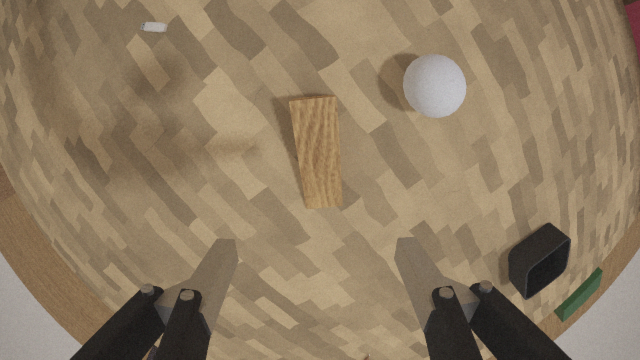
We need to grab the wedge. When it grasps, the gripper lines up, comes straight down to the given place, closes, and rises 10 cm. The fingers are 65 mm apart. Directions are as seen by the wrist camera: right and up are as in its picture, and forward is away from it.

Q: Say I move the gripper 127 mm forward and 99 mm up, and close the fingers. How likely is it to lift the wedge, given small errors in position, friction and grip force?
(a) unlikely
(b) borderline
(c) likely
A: c
